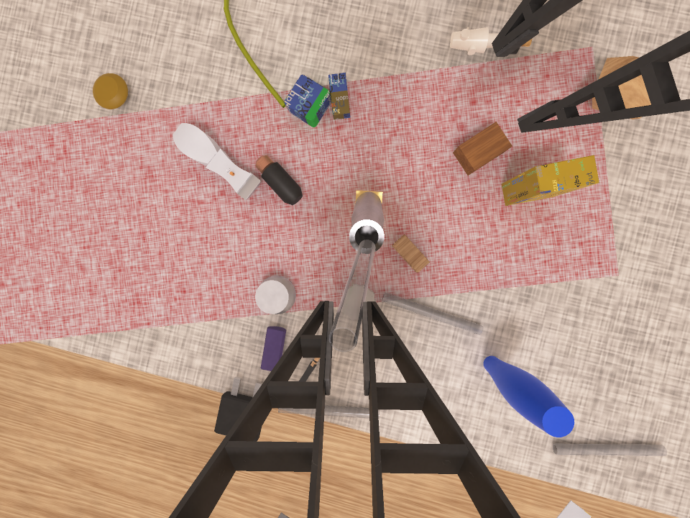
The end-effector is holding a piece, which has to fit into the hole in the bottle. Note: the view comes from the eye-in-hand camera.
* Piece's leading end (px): [367, 247]
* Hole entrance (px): [366, 236]
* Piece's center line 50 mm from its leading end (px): [358, 281]
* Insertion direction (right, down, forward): [0.07, -0.28, 0.96]
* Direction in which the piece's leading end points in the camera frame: [0.14, -0.33, 0.93]
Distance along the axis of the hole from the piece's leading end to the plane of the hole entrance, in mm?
Hard to tell from nearly end-on: about 0 to 18 mm. A side view would settle it.
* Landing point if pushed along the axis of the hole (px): [367, 246]
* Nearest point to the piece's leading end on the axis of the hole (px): [366, 237]
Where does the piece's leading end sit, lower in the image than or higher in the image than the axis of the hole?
Lower
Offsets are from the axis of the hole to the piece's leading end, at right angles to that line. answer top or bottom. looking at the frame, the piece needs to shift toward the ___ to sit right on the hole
top
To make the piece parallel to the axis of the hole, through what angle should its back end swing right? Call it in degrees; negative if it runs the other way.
4
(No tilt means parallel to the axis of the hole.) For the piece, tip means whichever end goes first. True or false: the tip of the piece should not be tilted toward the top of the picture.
True
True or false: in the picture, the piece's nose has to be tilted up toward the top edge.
False
